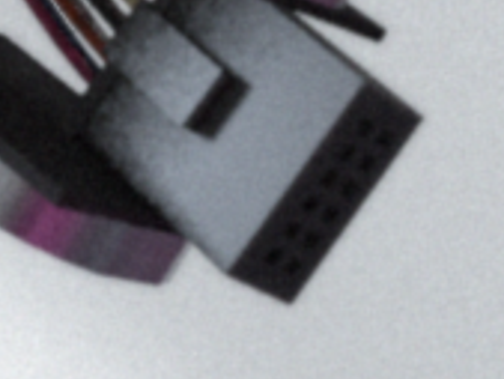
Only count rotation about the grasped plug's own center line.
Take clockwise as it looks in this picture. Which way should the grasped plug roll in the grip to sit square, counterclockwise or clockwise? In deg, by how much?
counterclockwise, 5°
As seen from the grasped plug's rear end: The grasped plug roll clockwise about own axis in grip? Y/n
no
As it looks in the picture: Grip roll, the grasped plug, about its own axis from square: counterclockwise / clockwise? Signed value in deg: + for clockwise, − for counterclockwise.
5
